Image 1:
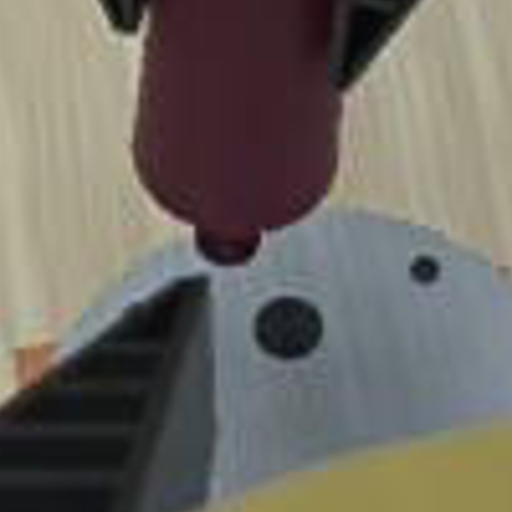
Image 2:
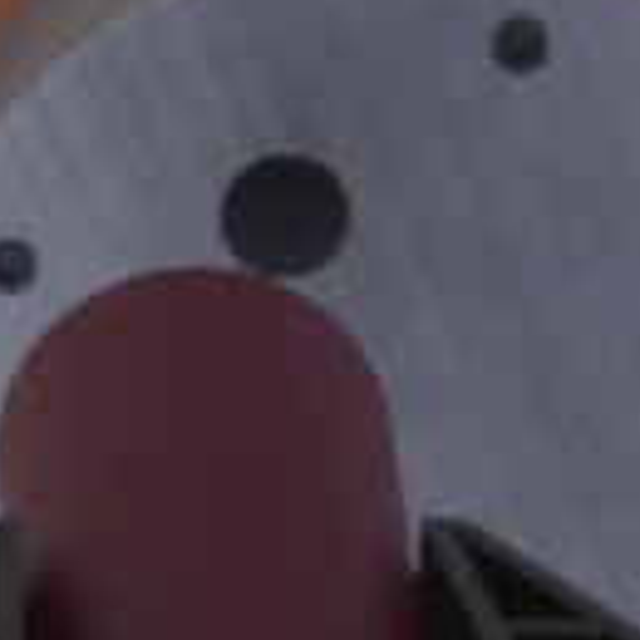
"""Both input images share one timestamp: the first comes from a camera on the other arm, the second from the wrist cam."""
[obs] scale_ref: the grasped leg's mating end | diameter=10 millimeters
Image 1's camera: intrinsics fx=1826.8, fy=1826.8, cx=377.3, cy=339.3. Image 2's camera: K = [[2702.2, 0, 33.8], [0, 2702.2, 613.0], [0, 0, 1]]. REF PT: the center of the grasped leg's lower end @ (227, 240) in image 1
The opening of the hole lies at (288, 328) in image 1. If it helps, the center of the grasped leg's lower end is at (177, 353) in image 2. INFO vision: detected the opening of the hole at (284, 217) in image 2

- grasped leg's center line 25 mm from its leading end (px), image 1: (236, 140)
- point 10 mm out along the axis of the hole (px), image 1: (288, 299)
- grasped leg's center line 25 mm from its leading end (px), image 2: (194, 469)
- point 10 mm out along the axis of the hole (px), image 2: (287, 259)
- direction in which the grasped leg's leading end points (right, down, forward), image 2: [0.00, -0.41, 0.91]
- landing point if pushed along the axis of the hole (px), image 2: (181, 231)
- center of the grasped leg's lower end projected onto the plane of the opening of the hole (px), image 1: (232, 322)
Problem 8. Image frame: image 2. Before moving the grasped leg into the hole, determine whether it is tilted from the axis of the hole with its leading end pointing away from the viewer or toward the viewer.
away
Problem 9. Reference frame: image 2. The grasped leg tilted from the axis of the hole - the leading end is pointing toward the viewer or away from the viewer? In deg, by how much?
away, 4 deg
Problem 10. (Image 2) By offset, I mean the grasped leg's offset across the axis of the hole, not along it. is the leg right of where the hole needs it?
no
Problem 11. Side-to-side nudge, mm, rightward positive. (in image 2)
9 mm
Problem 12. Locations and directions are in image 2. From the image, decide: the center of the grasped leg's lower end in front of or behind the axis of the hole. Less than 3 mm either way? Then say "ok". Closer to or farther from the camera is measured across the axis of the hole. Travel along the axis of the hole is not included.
ok
